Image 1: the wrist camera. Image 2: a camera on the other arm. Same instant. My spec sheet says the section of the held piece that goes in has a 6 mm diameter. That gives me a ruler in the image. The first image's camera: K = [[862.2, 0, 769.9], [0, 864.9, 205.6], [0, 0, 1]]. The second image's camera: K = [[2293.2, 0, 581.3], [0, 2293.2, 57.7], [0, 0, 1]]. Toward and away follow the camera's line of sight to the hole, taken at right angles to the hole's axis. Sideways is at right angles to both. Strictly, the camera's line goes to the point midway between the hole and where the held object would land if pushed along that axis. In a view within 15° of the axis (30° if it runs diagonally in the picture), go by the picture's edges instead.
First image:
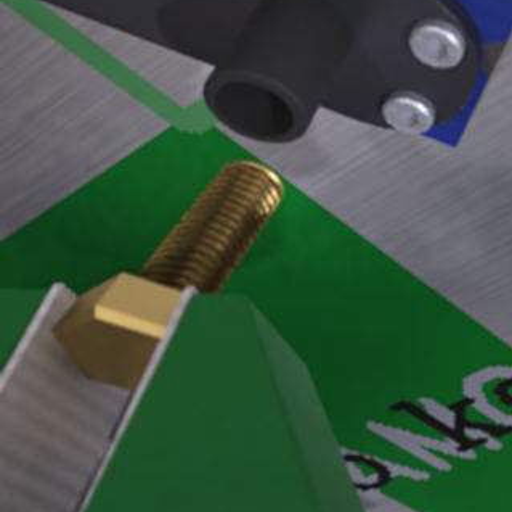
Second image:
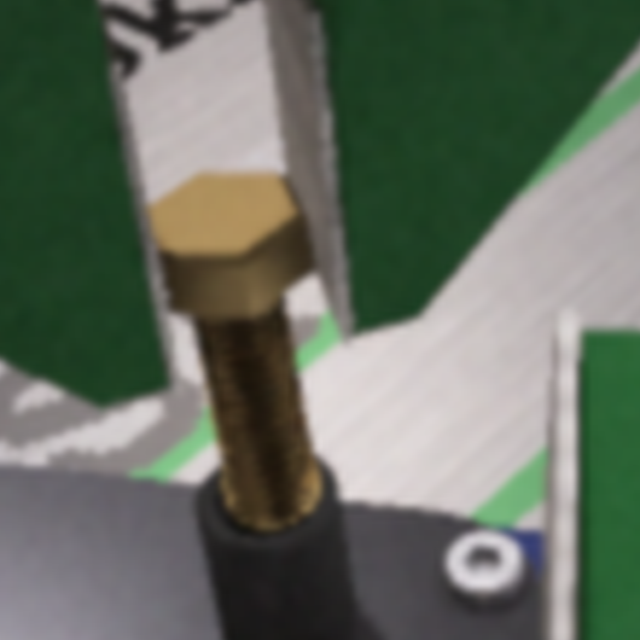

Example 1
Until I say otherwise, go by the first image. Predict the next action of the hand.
Tilt the held piece's rear end 5° right and 7° to the far side, pivoting on its tip. Move the held piece 3.0 mm left and 3.9 mm to the near side. Then slide it straight in.
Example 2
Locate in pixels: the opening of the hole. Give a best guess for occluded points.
(255, 110)
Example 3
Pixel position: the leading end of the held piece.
(253, 183)
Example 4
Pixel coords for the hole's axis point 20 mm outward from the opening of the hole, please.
(158, 271)
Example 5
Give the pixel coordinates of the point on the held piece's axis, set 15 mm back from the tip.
(173, 291)
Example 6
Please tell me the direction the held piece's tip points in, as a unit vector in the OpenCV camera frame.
[-0.01, -0.63, 0.77]
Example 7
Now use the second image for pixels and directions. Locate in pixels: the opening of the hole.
(266, 494)
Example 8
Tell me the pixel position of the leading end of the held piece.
(275, 497)
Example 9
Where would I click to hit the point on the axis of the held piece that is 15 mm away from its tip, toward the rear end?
(239, 311)
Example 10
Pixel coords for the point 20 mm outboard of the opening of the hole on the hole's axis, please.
(228, 282)
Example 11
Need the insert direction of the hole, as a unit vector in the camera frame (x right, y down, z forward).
[0.03, 0.77, 0.64]
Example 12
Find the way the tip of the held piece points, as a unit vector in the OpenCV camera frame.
[0.07, 0.85, 0.52]
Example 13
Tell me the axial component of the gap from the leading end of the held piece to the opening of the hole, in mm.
5.2 mm
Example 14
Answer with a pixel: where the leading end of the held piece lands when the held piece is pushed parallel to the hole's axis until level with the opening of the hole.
(284, 549)
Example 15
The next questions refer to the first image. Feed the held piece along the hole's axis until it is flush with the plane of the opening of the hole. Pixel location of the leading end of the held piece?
(273, 146)
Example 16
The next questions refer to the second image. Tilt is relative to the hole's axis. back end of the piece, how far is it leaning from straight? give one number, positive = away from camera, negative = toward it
+8°
